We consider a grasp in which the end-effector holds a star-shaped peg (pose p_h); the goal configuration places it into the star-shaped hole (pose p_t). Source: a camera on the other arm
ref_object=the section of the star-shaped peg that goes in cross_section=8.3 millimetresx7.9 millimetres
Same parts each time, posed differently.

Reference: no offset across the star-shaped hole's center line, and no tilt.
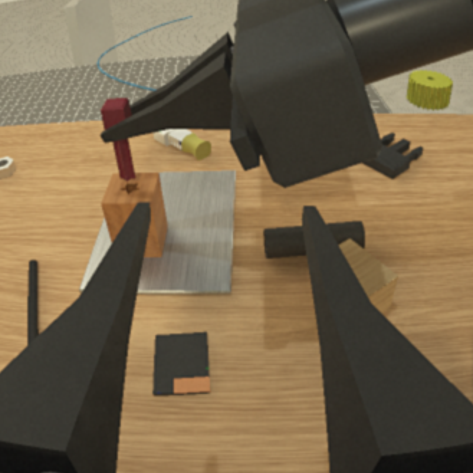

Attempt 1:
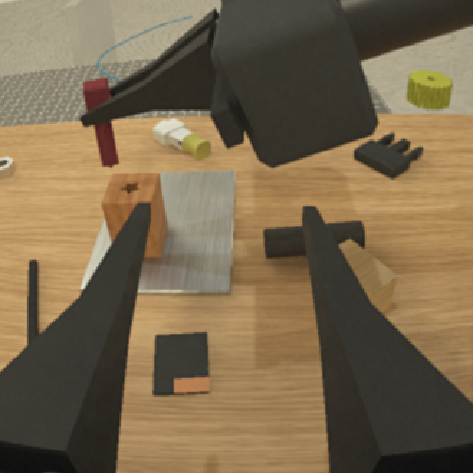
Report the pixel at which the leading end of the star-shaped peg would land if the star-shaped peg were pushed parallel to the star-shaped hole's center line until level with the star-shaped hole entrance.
(118,197)
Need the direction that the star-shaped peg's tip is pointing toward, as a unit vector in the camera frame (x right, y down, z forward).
[0.03, 0.83, 0.56]
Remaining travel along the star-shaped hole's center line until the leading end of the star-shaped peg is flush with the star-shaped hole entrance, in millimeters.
20 mm

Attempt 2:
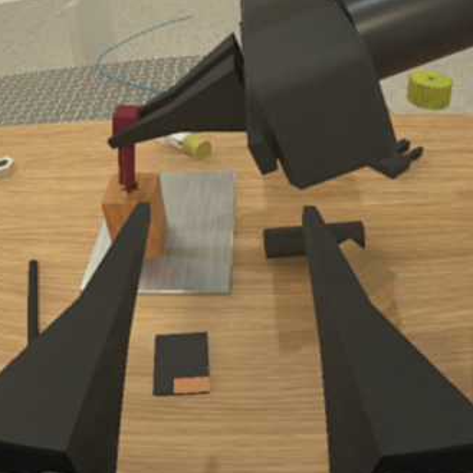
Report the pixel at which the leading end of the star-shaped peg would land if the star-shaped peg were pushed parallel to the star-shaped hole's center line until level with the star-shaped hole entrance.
(129,190)
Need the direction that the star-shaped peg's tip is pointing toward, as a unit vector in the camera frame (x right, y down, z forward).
[-0.12, 0.80, 0.58]
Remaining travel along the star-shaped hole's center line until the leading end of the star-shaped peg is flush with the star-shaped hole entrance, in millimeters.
4 mm

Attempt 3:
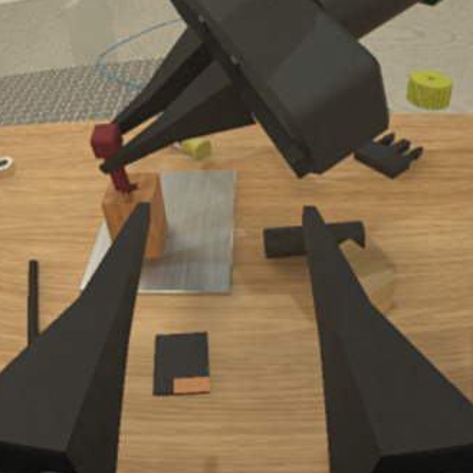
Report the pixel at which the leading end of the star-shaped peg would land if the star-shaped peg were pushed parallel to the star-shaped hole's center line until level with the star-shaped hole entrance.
(124,191)
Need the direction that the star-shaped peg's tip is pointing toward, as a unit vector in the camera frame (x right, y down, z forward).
[0.03, 0.62, 0.79]
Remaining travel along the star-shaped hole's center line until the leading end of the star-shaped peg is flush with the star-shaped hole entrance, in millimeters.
2 mm

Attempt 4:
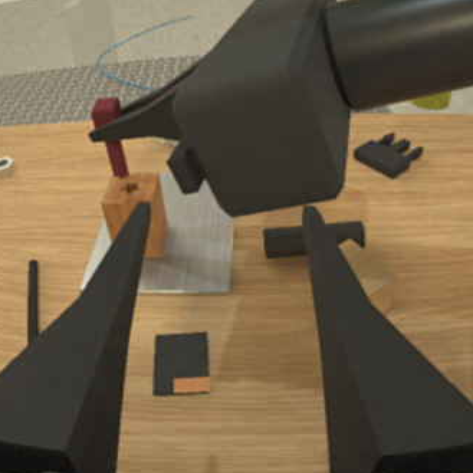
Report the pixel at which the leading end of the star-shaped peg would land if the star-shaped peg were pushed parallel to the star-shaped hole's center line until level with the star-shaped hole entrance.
(125,187)
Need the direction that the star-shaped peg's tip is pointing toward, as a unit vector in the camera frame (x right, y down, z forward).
[0.04, 0.76, 0.65]
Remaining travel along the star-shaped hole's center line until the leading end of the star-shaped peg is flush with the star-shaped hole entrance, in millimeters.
8 mm

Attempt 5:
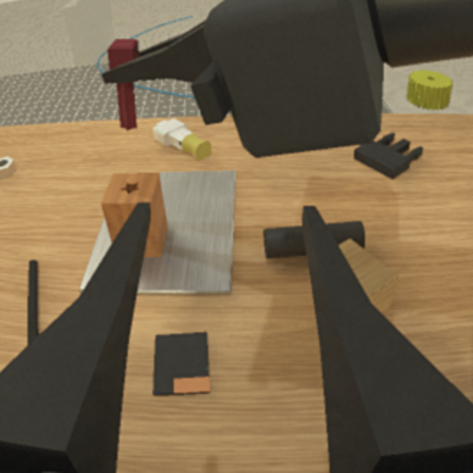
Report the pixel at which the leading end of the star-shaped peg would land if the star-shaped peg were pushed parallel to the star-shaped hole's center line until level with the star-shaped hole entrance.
(140,187)
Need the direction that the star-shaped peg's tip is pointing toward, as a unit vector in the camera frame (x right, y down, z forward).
[-0.04, 0.82, 0.58]
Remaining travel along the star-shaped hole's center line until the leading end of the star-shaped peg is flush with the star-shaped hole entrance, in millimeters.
35 mm

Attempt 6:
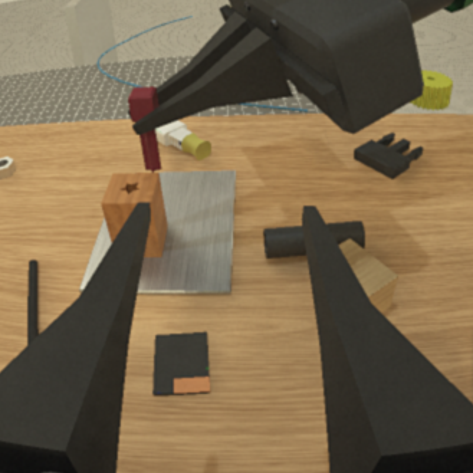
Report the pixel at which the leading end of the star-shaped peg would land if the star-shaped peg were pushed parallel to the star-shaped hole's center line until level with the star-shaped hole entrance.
(157,186)
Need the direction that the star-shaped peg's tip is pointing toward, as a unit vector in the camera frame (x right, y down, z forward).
[0.04, 0.82, 0.58]
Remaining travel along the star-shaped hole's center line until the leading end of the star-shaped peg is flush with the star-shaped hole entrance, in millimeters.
11 mm

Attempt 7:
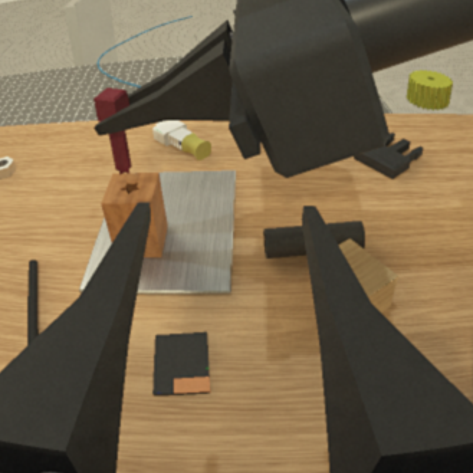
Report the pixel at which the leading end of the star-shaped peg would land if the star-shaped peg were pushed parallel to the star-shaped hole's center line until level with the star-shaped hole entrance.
(128,192)
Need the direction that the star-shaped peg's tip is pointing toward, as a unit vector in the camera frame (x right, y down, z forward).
[0.02, 0.81, 0.59]
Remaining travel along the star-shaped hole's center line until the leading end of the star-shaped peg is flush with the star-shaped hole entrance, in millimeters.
13 mm
